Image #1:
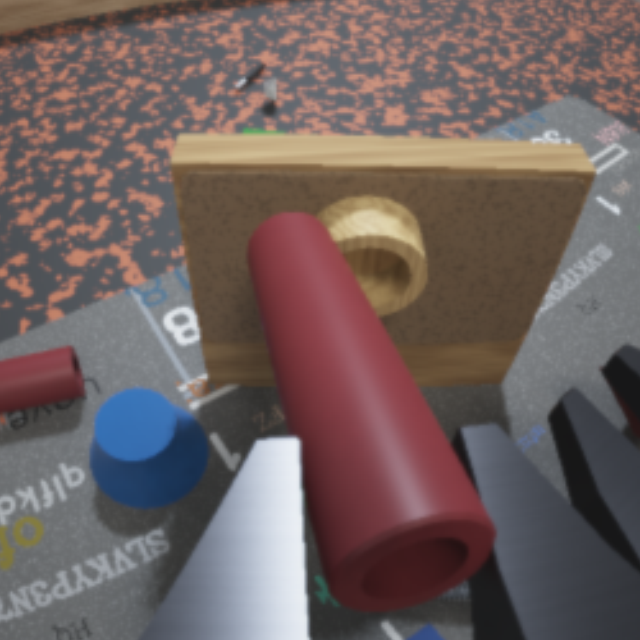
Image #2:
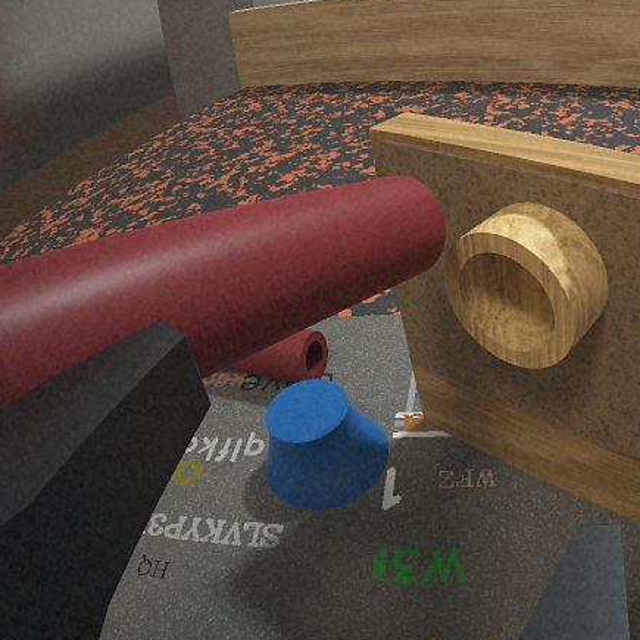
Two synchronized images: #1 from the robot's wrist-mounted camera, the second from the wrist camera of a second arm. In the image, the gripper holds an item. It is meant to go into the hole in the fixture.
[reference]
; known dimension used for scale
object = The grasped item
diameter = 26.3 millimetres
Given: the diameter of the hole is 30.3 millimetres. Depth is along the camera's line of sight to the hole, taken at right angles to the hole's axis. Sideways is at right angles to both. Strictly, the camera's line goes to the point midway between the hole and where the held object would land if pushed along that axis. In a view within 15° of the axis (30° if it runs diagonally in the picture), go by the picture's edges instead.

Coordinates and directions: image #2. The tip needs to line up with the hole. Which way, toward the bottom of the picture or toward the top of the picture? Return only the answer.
Down

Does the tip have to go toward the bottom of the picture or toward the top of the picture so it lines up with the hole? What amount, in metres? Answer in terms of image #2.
0.0322 m down

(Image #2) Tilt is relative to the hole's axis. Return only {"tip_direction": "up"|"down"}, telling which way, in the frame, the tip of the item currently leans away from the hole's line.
{"tip_direction": "down"}

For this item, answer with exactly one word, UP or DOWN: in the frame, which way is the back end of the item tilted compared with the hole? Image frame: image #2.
UP
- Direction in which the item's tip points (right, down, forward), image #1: [-0.14, -0.35, 0.92]
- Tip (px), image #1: (290, 252)
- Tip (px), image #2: (401, 226)
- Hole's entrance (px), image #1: (366, 279)
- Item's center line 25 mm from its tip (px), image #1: (307, 294)
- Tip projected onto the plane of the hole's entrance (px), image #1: (290, 234)
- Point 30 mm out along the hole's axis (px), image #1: (373, 353)
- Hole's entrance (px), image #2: (505, 304)
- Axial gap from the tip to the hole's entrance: 0.0082 m
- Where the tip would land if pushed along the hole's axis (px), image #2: (422, 213)

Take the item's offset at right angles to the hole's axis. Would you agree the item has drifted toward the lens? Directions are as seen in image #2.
No

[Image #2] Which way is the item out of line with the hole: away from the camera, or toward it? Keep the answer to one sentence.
It is out of line away from the camera.

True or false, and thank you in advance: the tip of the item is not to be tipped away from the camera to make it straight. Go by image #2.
True

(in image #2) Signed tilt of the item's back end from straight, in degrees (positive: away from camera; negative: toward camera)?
-21°
